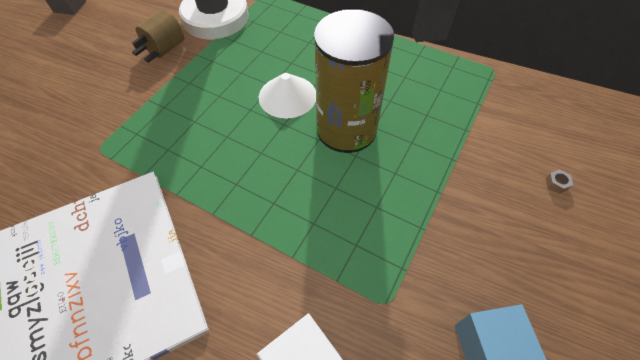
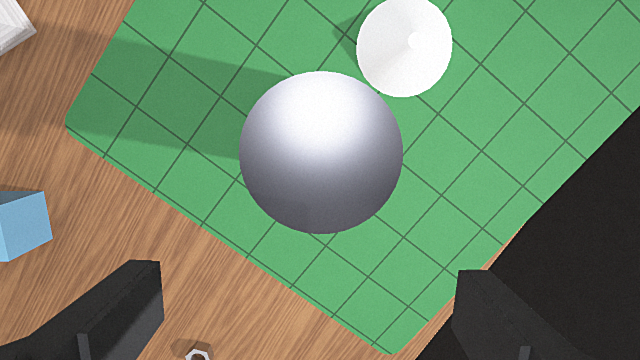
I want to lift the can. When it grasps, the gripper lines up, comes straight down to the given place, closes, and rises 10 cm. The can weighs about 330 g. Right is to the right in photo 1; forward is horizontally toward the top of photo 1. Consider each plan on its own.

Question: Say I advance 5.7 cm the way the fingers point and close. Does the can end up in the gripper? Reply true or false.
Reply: false

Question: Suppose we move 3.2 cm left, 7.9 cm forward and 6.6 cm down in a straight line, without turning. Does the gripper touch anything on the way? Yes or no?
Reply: Yes

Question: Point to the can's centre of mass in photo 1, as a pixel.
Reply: [349, 87]

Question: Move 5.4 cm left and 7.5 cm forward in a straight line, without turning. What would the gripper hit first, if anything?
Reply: Nothing

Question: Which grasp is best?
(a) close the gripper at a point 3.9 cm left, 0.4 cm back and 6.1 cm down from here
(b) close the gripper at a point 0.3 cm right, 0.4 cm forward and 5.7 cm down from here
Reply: (a)

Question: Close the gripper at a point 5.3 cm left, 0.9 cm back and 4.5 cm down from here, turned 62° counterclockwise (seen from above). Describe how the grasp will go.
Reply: It's held firmly, and lifts cleanly.

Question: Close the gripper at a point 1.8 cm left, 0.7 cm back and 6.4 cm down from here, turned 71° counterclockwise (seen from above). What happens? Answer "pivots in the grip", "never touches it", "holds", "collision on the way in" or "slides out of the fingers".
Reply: collision on the way in

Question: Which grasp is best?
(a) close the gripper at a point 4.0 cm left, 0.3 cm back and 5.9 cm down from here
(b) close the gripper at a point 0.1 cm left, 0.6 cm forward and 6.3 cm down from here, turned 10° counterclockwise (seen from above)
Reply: (a)

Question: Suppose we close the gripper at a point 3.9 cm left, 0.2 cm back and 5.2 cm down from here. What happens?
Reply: It's held firmly, and lifts cleanly.

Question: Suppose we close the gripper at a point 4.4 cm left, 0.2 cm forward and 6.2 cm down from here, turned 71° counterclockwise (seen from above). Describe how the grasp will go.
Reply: It's held firmly, and lifts cleanly.
